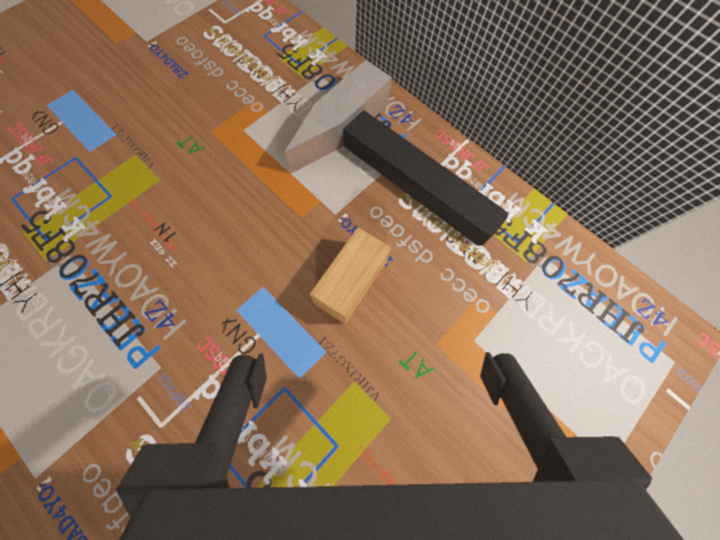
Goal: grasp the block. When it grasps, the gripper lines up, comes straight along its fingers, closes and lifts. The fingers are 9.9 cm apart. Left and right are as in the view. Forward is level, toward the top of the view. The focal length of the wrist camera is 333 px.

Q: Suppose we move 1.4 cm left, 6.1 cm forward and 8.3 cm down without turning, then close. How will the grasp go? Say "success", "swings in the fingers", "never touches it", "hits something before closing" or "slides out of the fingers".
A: success
